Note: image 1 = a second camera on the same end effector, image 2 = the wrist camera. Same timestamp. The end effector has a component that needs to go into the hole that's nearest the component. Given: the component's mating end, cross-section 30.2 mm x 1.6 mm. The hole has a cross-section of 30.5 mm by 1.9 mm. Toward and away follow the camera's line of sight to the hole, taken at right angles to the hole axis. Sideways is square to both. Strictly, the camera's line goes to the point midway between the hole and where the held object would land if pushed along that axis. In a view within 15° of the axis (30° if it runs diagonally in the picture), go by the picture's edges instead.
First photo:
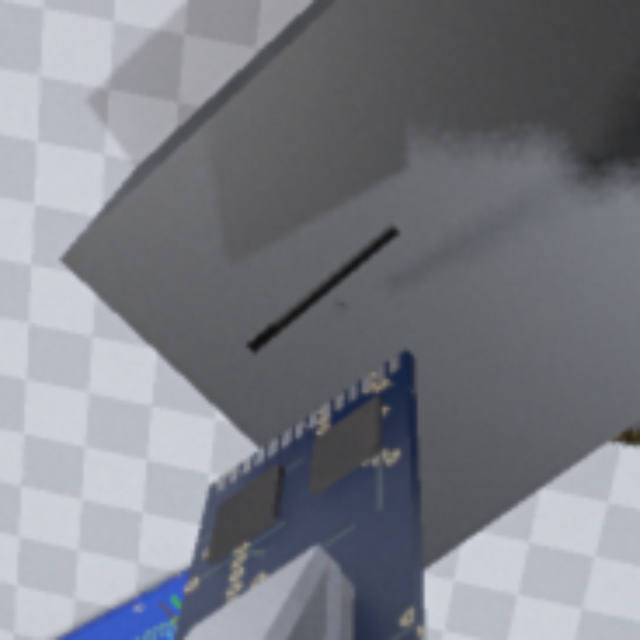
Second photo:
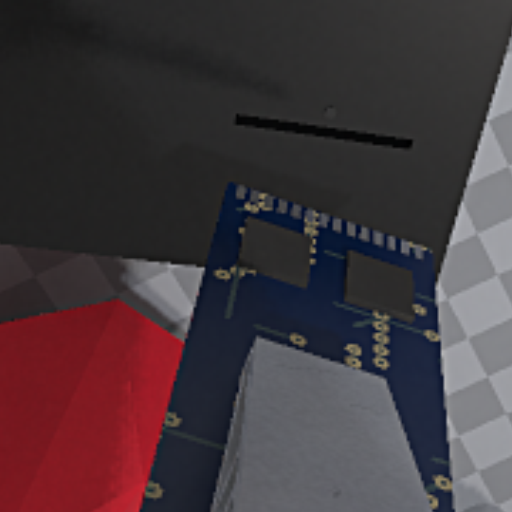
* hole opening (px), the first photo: (321, 290)
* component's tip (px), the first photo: (310, 421)
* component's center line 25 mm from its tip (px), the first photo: (298, 534)
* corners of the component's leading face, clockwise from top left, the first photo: (209, 483), (407, 347), (415, 357), (217, 492)
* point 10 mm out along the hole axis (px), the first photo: (306, 323)
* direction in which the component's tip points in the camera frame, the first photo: [0.00, -0.29, 0.96]
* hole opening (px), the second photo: (325, 132)
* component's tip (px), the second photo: (329, 220)
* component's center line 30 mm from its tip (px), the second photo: (319, 340)
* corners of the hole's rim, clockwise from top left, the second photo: (236, 114), (413, 139), (410, 149), (234, 124)
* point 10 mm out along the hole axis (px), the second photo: (332, 161)
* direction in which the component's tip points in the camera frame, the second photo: [0.00, -0.29, 0.96]
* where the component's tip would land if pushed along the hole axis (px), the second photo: (304, 108)
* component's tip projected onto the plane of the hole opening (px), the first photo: (360, 290)
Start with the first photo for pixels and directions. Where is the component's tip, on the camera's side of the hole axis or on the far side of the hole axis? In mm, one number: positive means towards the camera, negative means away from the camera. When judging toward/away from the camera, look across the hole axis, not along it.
2
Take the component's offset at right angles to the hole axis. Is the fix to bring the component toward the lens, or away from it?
Away from the lens, 2 mm.
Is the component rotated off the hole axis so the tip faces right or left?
left
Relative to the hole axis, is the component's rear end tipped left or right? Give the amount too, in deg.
right, 7°
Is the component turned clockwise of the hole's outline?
Yes.
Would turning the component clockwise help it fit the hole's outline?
No.
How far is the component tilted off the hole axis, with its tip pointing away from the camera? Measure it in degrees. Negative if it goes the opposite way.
8
